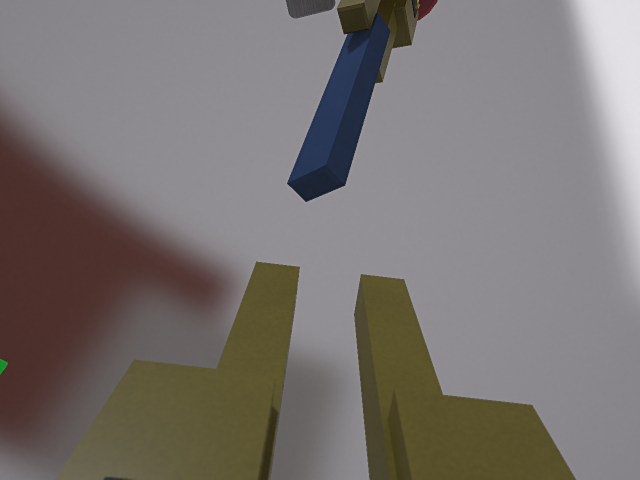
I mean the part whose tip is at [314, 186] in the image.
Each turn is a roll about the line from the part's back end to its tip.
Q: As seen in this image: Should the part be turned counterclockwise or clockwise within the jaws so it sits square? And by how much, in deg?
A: Clockwise, 22.2°
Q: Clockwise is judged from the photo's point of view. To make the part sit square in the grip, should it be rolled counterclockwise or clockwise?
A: Clockwise
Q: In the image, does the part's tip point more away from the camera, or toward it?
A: Toward
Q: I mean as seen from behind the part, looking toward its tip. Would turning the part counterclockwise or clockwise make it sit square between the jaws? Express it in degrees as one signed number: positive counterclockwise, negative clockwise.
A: 22.2
